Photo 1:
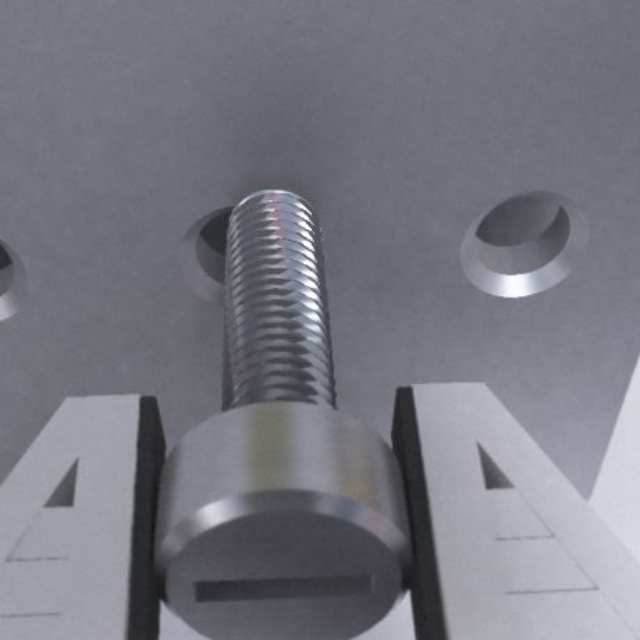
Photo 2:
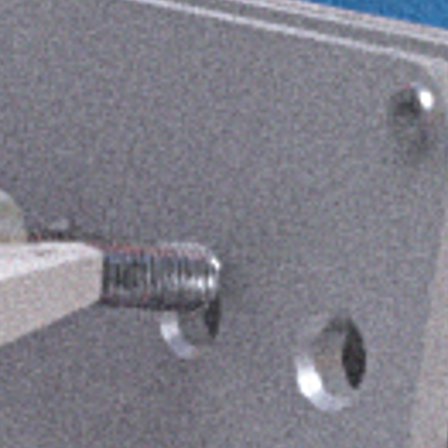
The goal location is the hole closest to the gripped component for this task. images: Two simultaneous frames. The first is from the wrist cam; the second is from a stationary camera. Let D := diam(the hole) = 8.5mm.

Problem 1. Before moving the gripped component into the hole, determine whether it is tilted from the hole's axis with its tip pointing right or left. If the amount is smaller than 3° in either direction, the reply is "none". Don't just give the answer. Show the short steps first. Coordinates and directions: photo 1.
Tip at (274, 230)
30 mm back along its center line: (281, 495)
If it were straight, that would be at (285, 520)
The difference has a component of 3.7 px left
At about 15.66 px/mm, that's 3.7 / 15.66 = 0.2 mm
Its tail end leans asin(0.2 / 30) = 0° that way
Final answer: none

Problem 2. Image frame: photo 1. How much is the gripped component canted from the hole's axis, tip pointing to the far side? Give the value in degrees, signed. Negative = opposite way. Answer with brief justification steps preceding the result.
If it were straight, the gripped component would be seen about 37° from end-on
It's seen about 32° from end-on
Its tail end leans 37 - 32 = 5° to the near side, so its tip points to the far side
Final answer: 5

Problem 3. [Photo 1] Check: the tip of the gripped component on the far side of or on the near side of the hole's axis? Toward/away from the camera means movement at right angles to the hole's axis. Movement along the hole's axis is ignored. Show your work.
Photo 1: tip at (274, 230), hole at (244, 261)
Photo 2: tip at (198, 278), hole at (189, 309)
Let g be the gap along the axis, d the offset away from photo 1's camera, and s the offset to the right in photo 1
s ≈ 2.6 mm
In photo 1 it looks -2.5 mm out along the axis: 0.62 g + 0.78 d - 0.02 s = -2.5
In photo 2 it looks -3.5 mm across the axis (down is positive): 0.96 d + 0.28 s = -3.5
Solving: g = 1.6 mm, d = -4.4 mm
Final answer: near side

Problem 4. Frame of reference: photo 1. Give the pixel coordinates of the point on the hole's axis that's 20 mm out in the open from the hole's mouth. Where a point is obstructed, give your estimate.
(246, 432)

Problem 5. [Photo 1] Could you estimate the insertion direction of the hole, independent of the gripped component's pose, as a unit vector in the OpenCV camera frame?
[-0.05, -0.81, 0.58]

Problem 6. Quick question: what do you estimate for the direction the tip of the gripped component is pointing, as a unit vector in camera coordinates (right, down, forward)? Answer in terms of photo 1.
[-0.05, -0.76, 0.65]

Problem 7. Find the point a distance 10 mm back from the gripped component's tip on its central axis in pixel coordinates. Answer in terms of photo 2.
(129, 272)

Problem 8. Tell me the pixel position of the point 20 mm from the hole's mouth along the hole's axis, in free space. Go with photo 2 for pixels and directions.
(48, 313)

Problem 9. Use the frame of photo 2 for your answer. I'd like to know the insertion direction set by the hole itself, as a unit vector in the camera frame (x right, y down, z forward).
[0.80, -0.09, 0.59]

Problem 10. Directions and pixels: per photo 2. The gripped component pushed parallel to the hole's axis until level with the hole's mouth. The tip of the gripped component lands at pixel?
(209, 278)

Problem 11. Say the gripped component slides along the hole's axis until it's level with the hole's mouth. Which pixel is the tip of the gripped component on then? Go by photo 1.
(273, 218)

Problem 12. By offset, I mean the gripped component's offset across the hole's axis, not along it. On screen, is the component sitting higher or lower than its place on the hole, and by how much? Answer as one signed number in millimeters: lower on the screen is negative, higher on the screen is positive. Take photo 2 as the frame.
+3.5 mm

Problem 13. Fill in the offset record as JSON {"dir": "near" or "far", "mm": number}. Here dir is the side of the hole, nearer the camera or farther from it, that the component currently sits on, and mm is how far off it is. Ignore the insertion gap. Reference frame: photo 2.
{"dir": "near", "mm": 3.7}

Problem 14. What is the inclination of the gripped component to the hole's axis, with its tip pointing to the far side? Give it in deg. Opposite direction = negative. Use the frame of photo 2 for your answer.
1
